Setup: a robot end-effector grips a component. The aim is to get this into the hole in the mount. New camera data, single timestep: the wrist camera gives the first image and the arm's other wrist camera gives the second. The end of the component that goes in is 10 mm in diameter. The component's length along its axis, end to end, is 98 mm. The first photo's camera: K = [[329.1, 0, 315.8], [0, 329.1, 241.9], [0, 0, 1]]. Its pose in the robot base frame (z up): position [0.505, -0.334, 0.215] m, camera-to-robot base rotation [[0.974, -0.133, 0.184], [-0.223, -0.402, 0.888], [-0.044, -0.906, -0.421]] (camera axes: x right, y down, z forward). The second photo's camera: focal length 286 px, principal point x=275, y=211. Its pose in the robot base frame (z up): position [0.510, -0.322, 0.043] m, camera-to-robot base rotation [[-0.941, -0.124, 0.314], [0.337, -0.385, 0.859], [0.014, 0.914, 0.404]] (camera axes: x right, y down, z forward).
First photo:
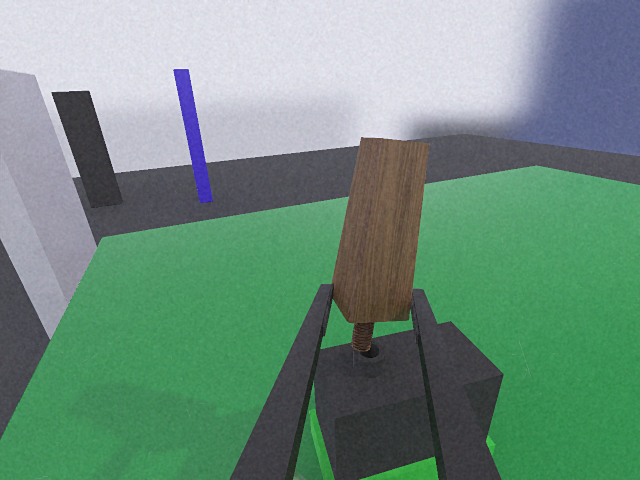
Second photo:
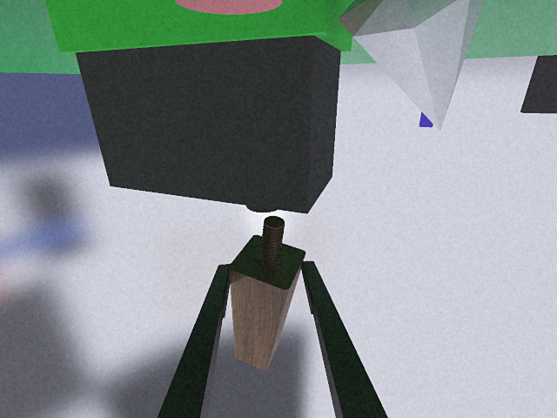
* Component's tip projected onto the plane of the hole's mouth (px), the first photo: x=360, y=355
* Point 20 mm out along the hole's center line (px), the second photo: x=265, y=244
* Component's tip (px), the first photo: x=360, y=346
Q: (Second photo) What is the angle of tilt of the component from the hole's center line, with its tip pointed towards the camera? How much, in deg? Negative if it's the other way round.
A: 9
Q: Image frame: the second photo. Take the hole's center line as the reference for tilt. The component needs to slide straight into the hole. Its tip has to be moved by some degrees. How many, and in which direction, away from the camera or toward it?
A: 9 degrees, away from the camera.
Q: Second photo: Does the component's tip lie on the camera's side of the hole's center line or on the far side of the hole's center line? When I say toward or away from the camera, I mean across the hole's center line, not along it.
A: Camera's side
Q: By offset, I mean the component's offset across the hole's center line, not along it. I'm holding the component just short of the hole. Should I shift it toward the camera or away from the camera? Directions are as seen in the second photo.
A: I should shift it away from the camera.
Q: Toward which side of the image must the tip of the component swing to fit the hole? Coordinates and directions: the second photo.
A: Left
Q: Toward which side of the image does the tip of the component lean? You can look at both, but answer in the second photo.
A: Right
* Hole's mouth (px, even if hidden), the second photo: x=264, y=205
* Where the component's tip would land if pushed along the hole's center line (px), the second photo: x=274, y=209
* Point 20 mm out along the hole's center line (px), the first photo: x=370, y=318
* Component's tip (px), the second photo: x=274, y=221
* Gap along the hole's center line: 5.9 mm
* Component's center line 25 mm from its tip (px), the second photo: x=268, y=262
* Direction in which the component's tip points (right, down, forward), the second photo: [0.11, -0.84, -0.53]
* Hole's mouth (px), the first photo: x=369, y=350
